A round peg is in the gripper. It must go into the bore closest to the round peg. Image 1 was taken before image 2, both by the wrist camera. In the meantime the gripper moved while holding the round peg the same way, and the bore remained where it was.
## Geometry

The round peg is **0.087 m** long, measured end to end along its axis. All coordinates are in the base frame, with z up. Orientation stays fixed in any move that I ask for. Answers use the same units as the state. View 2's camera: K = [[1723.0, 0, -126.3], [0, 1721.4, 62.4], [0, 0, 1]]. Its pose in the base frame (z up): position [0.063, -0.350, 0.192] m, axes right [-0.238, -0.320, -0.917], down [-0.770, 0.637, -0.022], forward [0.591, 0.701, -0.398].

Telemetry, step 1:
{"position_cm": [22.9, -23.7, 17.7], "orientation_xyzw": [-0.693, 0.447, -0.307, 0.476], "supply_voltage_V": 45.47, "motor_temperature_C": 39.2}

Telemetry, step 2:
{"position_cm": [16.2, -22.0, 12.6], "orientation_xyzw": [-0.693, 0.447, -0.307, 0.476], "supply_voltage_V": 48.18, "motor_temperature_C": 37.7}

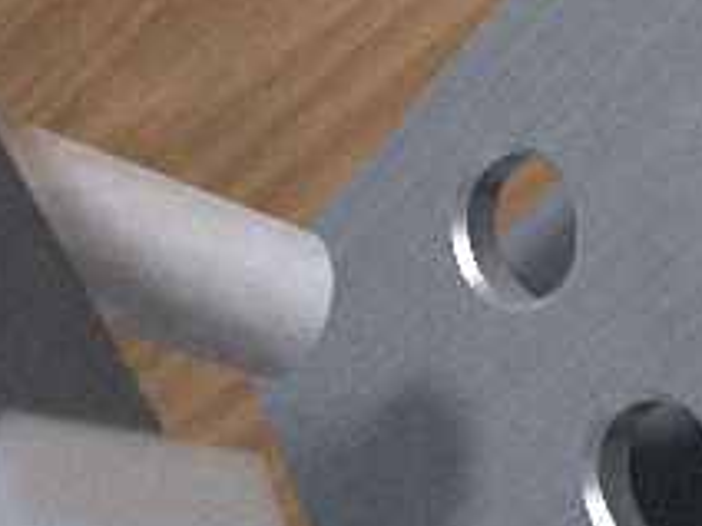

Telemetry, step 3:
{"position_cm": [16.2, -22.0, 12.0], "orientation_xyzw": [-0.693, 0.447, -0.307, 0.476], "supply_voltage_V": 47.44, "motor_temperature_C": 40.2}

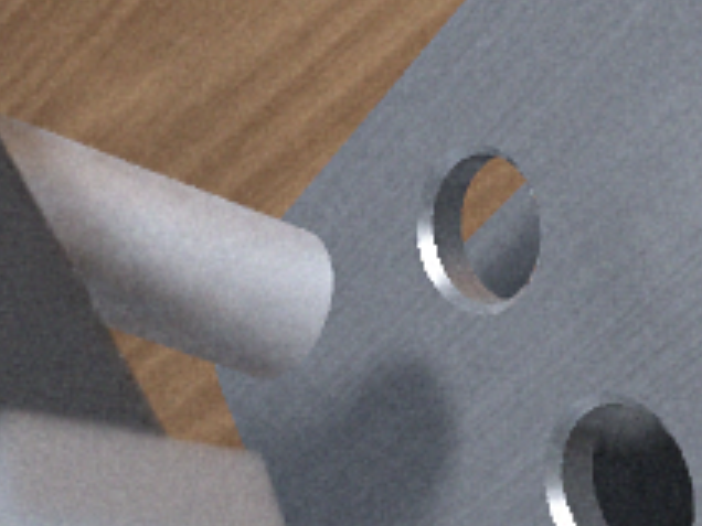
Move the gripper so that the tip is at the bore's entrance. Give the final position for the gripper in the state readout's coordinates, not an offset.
[16.9, -22.4, 9.1]
